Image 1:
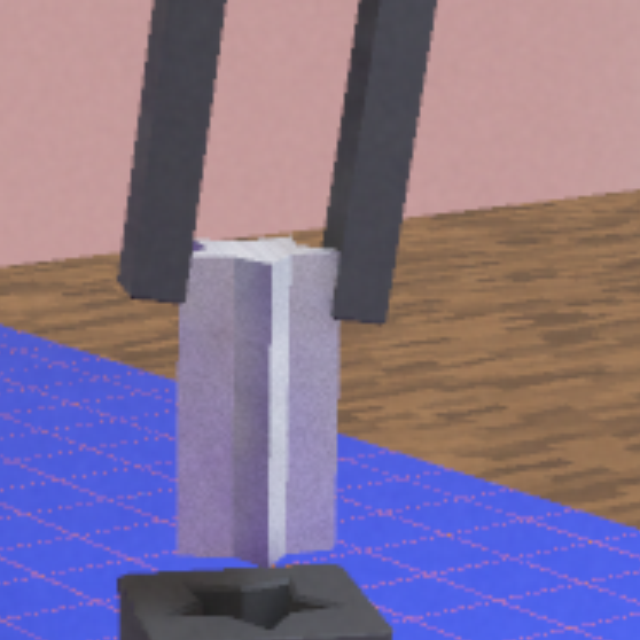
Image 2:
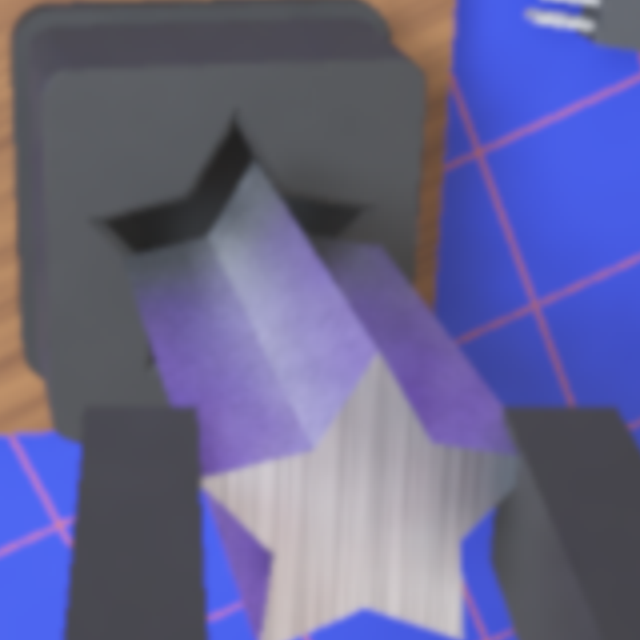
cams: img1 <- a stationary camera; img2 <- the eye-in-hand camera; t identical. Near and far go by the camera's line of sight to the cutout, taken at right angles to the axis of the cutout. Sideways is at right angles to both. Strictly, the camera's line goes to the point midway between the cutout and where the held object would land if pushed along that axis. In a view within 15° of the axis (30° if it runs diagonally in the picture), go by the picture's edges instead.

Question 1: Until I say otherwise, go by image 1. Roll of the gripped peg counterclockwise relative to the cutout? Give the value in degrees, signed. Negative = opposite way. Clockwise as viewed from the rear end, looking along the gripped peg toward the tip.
0
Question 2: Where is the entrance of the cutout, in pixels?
[251, 601]
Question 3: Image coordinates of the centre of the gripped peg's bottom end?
[251, 545]
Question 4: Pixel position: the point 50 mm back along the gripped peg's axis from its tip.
[254, 291]
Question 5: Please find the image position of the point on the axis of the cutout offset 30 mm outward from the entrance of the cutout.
[252, 452]
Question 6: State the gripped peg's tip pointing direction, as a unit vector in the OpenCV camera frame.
[0.01, 0.94, 0.34]
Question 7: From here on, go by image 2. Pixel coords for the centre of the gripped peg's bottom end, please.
[251, 292]
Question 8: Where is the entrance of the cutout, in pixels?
[234, 258]
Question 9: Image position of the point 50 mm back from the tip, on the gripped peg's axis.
[348, 480]
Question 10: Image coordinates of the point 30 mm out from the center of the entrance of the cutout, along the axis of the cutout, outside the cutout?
[283, 349]
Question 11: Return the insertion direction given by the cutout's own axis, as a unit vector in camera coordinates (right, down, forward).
[-0.14, -0.40, 0.90]
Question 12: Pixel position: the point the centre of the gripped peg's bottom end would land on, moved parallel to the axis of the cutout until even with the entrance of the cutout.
[234, 261]
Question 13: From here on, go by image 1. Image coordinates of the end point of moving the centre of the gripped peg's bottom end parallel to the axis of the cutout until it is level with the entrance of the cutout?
[250, 601]
